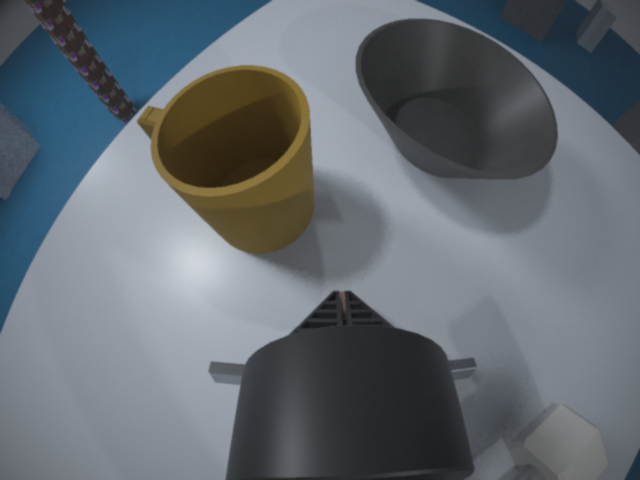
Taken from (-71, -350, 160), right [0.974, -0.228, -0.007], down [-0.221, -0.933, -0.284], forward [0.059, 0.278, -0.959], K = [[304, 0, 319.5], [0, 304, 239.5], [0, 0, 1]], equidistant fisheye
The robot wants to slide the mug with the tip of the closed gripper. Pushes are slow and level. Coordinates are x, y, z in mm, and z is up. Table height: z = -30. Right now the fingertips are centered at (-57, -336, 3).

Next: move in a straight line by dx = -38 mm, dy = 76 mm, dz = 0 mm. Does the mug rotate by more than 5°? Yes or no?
No

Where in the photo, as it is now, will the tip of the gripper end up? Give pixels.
(247, 181)

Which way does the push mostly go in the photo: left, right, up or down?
up

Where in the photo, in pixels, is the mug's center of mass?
(240, 172)

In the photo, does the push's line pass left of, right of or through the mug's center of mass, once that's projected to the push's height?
Through it

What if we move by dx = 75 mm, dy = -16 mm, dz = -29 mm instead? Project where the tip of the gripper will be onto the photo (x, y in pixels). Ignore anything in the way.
(454, 294)

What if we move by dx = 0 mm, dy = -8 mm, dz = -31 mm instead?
(341, 312)
